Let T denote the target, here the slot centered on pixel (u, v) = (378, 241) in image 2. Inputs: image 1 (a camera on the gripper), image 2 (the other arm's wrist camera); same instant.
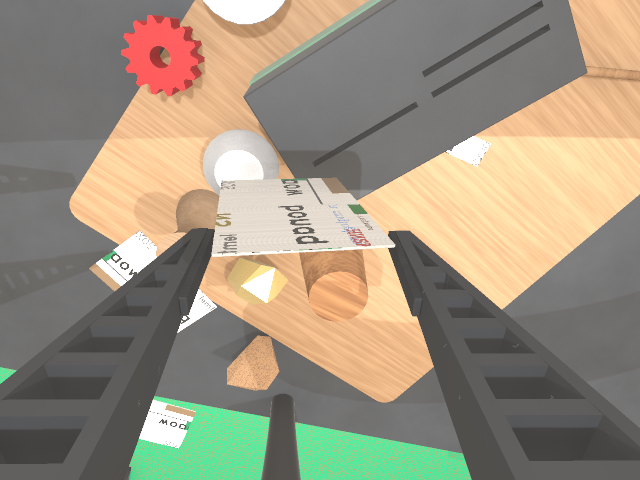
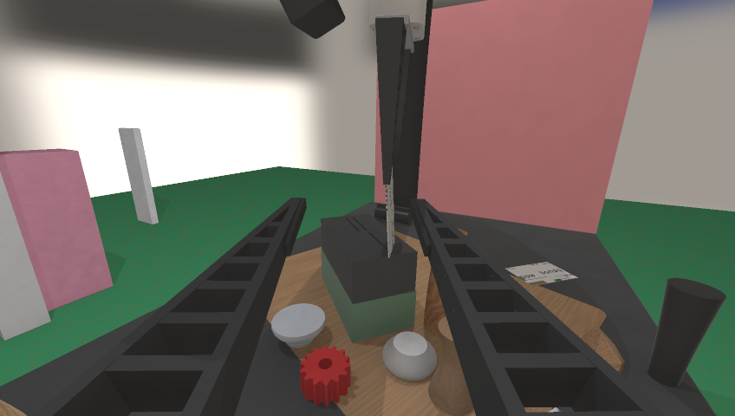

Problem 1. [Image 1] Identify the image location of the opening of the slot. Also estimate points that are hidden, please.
(363, 135)
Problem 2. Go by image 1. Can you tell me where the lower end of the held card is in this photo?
(280, 179)
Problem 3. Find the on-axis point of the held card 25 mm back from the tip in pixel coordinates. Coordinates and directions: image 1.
(285, 194)
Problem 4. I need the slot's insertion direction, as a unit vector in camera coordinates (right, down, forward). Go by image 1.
[-0.05, -0.45, 0.89]
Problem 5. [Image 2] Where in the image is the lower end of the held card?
(391, 249)
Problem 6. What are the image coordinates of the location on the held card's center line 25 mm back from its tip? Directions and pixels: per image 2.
(391, 224)
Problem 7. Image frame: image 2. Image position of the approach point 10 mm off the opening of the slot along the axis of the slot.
(378, 232)
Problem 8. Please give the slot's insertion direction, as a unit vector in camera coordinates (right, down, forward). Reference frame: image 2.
[-0.01, 0.96, 0.28]
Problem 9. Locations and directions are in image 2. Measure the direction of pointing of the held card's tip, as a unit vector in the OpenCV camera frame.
[0.05, 0.99, 0.15]
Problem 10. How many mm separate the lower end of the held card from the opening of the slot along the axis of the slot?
9 mm
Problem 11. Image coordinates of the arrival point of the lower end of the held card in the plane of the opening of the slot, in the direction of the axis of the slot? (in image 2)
(391, 257)
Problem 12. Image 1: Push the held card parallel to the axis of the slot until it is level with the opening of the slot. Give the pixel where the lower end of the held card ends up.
(280, 173)
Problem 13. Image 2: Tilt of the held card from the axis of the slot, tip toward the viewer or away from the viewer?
toward
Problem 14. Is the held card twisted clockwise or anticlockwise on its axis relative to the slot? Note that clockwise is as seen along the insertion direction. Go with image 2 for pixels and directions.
clockwise
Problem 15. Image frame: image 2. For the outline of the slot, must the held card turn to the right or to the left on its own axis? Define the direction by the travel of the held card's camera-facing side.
right
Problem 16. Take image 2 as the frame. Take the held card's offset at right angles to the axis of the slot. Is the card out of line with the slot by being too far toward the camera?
Yes
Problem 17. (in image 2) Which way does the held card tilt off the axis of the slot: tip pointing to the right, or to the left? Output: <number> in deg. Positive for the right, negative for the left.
4
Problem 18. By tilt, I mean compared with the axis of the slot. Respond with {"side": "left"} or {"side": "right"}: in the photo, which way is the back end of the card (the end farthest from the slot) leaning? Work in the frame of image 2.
{"side": "left"}
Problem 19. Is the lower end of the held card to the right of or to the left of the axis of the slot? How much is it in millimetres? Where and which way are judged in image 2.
right, 15 mm
